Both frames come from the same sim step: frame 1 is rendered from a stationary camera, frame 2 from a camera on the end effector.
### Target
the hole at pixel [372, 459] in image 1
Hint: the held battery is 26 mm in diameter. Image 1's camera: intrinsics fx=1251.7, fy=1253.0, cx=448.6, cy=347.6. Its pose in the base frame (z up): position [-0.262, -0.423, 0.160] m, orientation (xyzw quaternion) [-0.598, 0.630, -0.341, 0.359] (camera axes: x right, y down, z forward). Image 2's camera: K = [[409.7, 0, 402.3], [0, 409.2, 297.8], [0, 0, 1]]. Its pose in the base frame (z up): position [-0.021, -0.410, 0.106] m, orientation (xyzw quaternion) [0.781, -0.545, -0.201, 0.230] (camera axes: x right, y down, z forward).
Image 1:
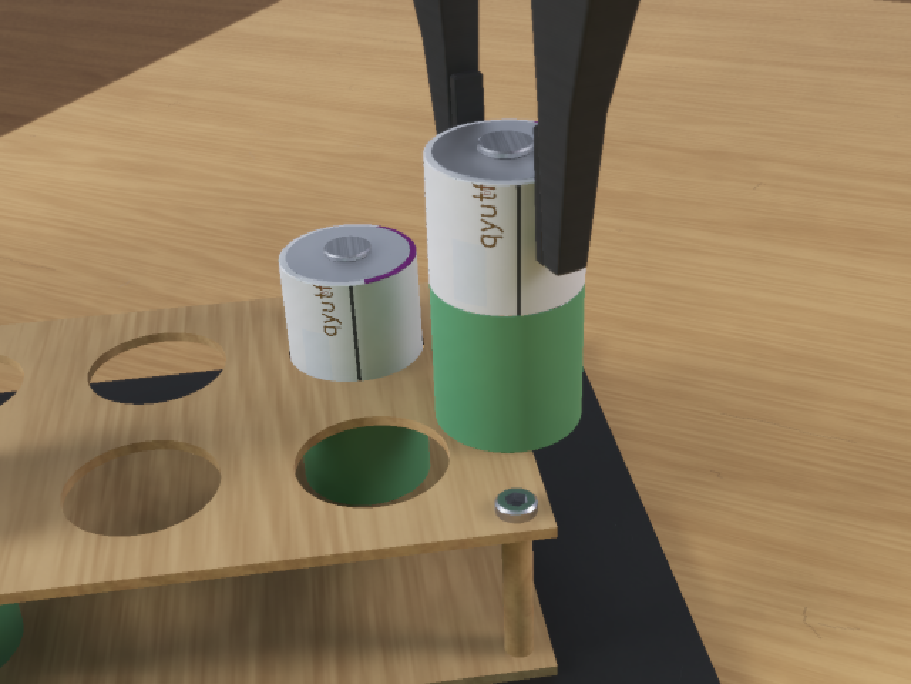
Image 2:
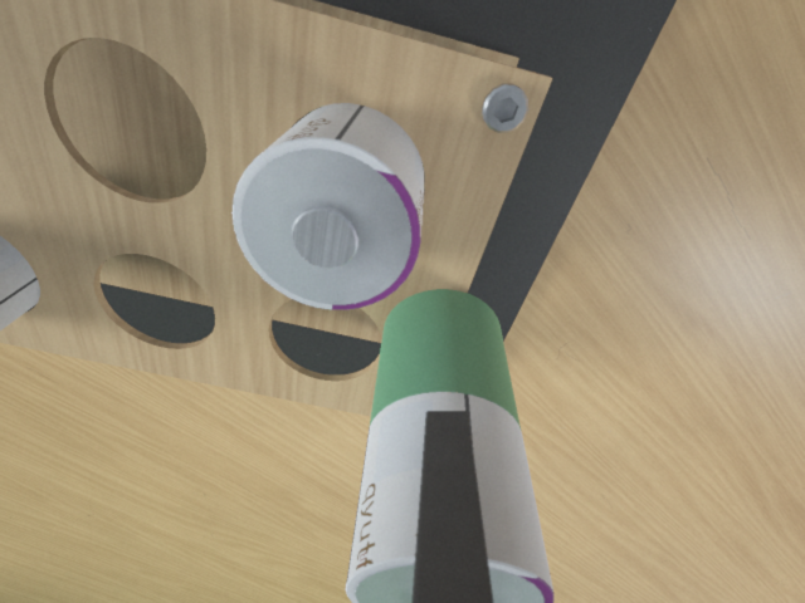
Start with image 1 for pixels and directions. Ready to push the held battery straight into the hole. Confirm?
No. Shift the held battery 24.1 mm to the left and 11.8 mm toward the viewer. Then slide it straight in.
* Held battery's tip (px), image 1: (508, 410)
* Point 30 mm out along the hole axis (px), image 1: (357, 304)
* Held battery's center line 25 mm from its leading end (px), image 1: (506, 287)
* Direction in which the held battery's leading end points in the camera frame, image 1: [0.03, 0.85, 0.53]
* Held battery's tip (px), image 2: (441, 335)
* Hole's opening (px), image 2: (325, 341)
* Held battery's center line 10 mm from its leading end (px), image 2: (442, 368)
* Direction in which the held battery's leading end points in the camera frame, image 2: [0.06, -0.60, 0.80]
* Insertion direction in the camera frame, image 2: [0.06, -0.58, 0.81]
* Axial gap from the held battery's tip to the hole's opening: 0.4 mm
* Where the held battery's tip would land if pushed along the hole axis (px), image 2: (441, 334)
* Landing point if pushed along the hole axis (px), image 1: (508, 412)
